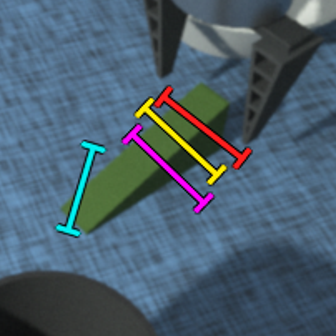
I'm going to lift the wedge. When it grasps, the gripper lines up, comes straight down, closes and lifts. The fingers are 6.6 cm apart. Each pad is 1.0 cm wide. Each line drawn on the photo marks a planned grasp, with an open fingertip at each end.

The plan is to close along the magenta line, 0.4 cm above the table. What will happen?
It's held firmly, and lifts cleanly.
